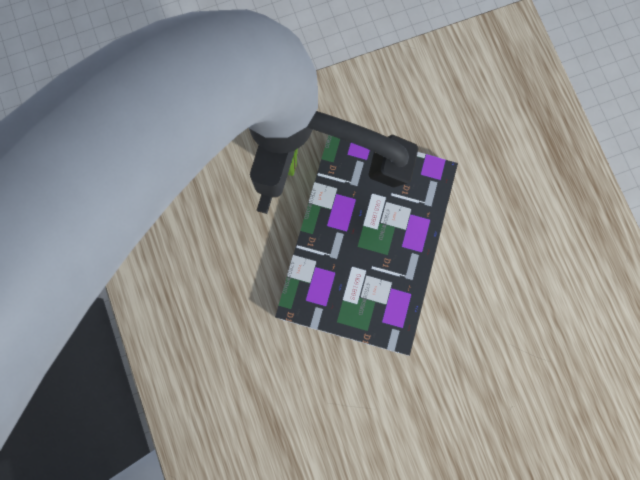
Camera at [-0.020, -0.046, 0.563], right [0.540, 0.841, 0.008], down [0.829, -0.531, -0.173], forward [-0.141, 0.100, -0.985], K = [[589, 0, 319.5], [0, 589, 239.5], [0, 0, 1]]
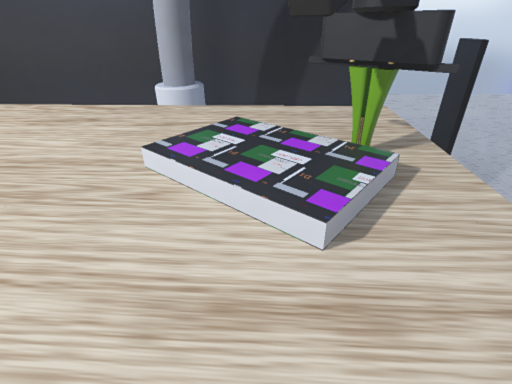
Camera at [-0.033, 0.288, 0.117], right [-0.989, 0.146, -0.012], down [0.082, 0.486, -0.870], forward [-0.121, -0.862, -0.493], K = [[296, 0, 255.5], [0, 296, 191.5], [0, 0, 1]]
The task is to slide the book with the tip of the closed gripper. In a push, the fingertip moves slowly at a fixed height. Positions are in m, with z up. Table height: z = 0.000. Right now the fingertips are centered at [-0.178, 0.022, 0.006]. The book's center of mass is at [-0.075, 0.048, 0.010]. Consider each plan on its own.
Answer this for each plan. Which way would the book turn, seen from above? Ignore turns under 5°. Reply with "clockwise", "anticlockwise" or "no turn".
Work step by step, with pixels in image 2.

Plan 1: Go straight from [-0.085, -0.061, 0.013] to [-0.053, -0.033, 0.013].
Center of mass: [264, 160]
Path: [257, 122] to [233, 131]
Looking along the push, its line passes 0.075 m right of the center of mass.
Pushing on the right turns it counterclockwise.
Answer: anticlockwise

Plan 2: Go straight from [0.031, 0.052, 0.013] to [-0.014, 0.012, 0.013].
Center of mass: [264, 160]
Path: [139, 168] to [196, 147]
Looking along the push, its line passes 0.067 m left of the center of mass.
Pushing on the left turns it clockwise.
Answer: clockwise

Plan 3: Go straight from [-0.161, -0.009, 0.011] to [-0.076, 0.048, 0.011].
Center of mass: [264, 160]
Path: [333, 134] to [266, 160]
Looking along the push, its line passes 0.001 m left of the center of mass.
That leaves almost no lever to turn it.
Answer: no turn

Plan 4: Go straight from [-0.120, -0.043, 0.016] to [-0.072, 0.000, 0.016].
Center of mass: [264, 160]
Path: [290, 122] to [254, 137]
Looking along the push, its line passes 0.038 m right of the center of mass.
Pushing on the right turns it counterclockwise.
Answer: anticlockwise

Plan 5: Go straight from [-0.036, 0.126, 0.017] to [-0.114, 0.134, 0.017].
Center of mass: [264, 160]
Path: [226, 204] to [347, 199]
Looking along the push, its line passes 0.082 m right of the center of mass.
Pushing on the right turns it counterclockwise.
Answer: anticlockwise

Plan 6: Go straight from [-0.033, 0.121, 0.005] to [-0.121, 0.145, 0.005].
Center of mass: [264, 160]
Path: [221, 216] to [361, 223]
Looking along the push, its line passes 0.082 m right of the center of mass.
Pushing on the right turns it counterclockwise.
Answer: anticlockwise

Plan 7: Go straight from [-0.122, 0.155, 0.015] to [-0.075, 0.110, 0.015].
Center of mass: [264, 160]
Path: [374, 218] to [279, 189]
Looking along the push, its line passes 0.045 m left of the center of mass.
Pushing on the left turns it clockwise.
Answer: clockwise

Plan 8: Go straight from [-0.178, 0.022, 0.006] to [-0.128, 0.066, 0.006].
Center of mass: [264, 160]
Path: [360, 148] to [328, 169]
Looking along the push, its line passes 0.049 m left of the center of mass.
Pushing on the left turns it clockwise.
Answer: clockwise
